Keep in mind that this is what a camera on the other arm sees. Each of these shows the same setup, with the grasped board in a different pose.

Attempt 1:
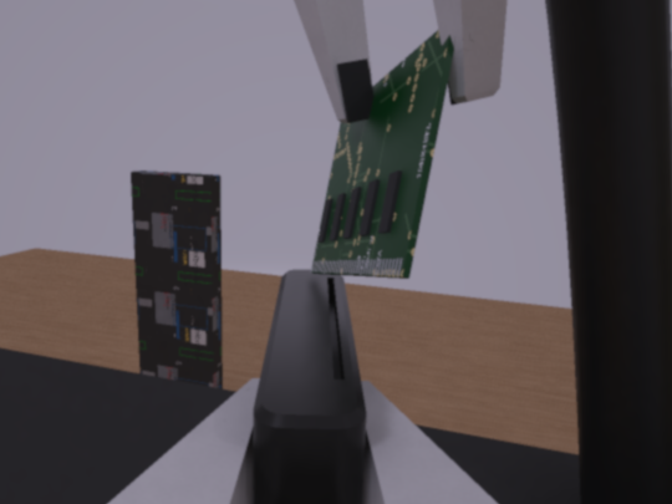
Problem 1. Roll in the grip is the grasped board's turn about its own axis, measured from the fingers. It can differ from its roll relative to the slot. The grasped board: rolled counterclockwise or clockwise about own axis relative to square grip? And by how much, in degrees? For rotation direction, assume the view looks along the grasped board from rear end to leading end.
17° clockwise

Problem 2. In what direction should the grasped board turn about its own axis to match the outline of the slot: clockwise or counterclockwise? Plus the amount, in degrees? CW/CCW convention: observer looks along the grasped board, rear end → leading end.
13° clockwise

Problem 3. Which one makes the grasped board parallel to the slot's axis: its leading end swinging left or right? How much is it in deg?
9° right

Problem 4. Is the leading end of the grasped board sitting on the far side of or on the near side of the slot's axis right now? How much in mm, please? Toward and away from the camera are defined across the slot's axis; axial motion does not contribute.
2.9 mm to the far side

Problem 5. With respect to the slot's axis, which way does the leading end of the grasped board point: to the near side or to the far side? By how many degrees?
18° to the near side
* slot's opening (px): (333,316)

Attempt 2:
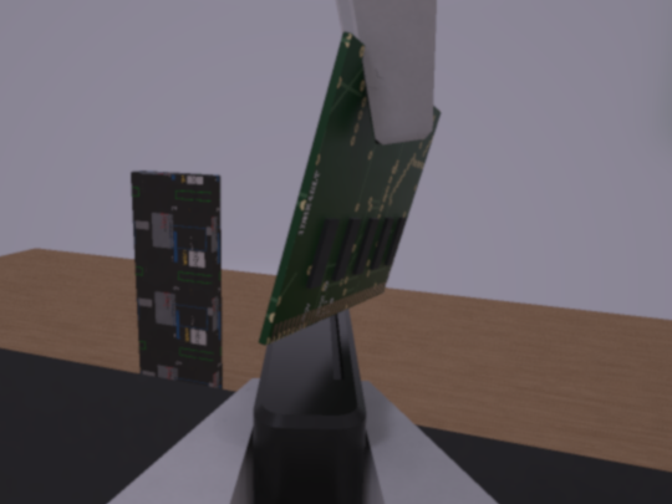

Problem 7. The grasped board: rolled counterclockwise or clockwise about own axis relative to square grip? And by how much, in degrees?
24° clockwise

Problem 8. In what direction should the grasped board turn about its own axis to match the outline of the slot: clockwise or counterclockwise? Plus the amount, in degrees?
23° counterclockwise

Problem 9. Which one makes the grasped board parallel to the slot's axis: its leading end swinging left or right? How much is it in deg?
14° right

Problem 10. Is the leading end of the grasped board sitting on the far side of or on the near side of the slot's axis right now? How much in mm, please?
15.0 mm to the near side

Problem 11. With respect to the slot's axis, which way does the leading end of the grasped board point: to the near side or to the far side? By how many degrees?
3° to the near side
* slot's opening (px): (333,316)

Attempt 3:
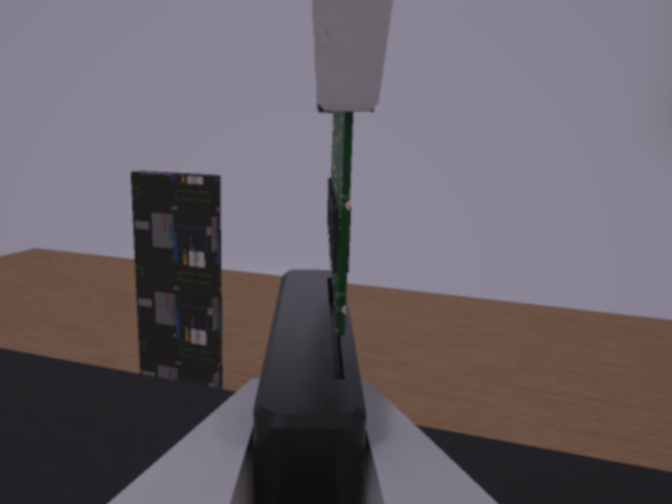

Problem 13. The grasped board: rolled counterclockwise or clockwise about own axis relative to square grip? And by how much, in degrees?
0°

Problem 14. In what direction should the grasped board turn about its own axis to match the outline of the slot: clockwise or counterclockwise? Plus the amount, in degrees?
0°

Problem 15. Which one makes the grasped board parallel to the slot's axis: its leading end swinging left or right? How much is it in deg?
0°

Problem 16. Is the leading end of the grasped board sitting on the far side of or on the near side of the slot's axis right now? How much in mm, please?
0.0 mm

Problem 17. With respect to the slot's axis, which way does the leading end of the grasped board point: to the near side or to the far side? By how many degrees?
0°
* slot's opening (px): (333,316)

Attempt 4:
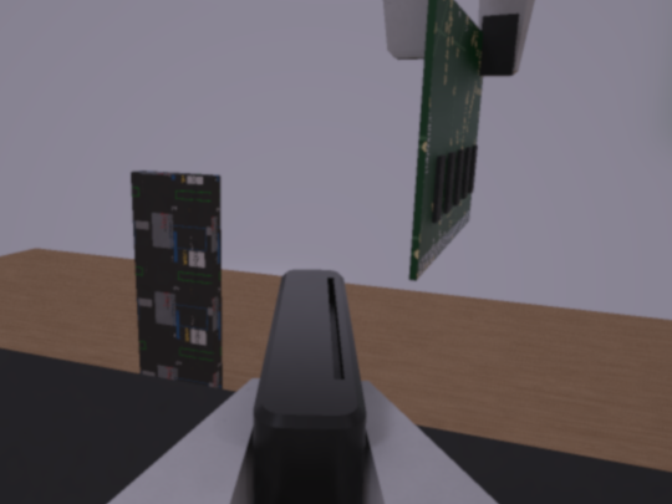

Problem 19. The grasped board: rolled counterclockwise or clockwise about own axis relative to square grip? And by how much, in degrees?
11° counterclockwise

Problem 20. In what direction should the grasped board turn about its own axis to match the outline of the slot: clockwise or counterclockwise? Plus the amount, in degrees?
21° counterclockwise

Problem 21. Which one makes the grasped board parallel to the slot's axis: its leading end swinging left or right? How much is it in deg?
0°

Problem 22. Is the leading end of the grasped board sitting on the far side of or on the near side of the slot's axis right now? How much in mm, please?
4.5 mm to the far side

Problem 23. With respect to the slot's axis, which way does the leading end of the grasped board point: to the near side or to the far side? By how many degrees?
0°
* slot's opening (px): (333,316)

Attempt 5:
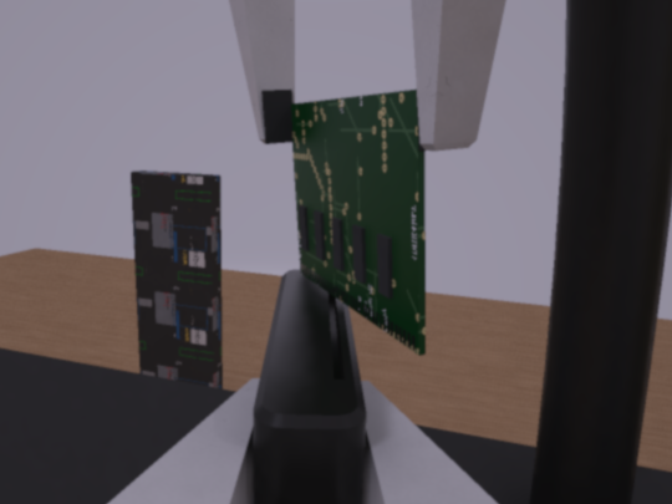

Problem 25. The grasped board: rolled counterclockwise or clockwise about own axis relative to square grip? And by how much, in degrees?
7° clockwise

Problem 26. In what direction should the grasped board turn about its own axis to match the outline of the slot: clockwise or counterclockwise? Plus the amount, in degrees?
20° clockwise

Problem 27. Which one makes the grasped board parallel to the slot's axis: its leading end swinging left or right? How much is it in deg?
4° left

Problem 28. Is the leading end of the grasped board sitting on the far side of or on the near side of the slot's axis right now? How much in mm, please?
5.0 mm to the far side

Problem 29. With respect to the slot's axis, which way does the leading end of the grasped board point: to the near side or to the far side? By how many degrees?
0°
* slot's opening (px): (333,316)

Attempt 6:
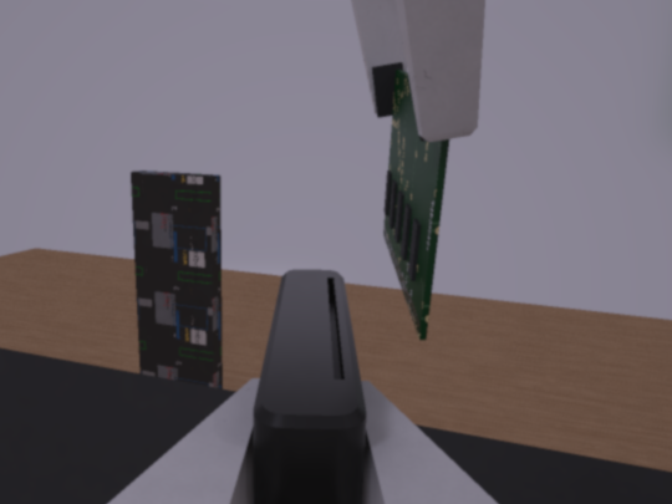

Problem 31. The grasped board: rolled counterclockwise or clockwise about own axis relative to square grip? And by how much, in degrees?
0°

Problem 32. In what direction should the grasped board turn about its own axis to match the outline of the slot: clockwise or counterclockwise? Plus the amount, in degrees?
0°

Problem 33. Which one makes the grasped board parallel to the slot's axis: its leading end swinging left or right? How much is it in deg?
1° right

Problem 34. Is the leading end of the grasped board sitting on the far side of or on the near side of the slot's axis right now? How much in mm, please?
16.9 mm to the far side

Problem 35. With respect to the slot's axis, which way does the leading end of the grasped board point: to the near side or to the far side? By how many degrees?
6° to the far side
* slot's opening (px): (333,316)

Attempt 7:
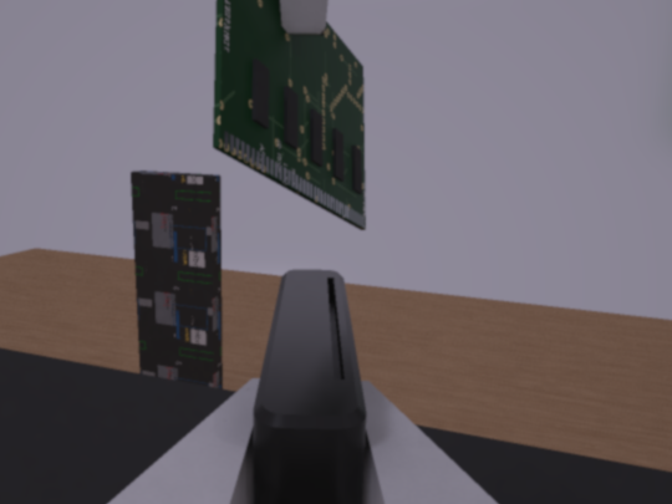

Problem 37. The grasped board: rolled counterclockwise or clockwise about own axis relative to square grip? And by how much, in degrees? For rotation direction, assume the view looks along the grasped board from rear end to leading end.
26° clockwise

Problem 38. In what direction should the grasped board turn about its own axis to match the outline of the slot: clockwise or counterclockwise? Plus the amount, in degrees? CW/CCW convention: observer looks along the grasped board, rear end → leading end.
26° counterclockwise

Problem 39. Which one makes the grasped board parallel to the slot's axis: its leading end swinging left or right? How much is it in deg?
2° left

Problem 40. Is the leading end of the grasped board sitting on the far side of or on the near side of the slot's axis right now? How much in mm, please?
0.3 mm to the far side

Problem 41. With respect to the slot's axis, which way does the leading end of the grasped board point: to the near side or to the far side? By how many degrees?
24° to the near side
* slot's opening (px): (333,316)

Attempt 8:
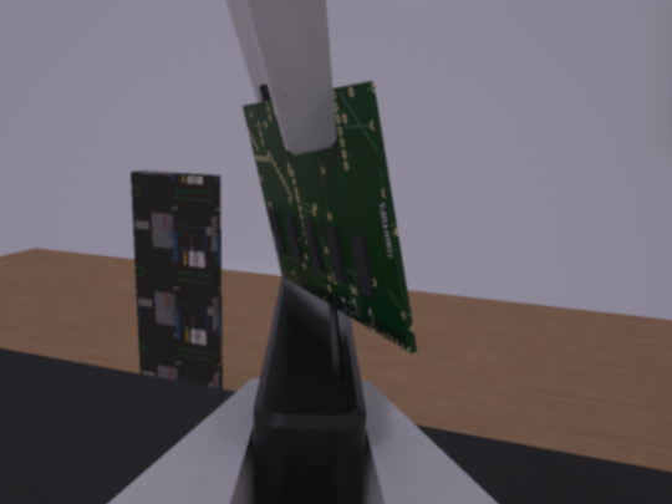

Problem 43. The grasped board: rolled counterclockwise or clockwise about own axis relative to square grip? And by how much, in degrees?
14° counterclockwise

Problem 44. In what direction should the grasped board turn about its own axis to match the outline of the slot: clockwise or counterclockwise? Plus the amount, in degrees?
23° clockwise

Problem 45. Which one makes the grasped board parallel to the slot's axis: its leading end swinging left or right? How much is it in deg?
13° left

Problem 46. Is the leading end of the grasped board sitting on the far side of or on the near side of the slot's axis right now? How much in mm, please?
0.1 mm to the far side

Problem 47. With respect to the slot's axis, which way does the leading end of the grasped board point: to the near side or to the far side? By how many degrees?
3° to the far side
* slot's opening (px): (333,316)
